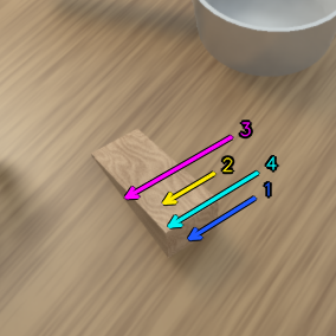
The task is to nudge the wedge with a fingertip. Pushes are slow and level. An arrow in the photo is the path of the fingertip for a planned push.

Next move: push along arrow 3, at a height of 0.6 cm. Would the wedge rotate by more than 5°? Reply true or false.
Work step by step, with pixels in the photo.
The push goes from [230, 137] to [127, 197].
In the photo, it goes mostly left.
The center of mass is at [162, 195].
The push's line passes above the center of mass.
Pushing left, above the center of mass, turns it counterclockwise.
Answer: true
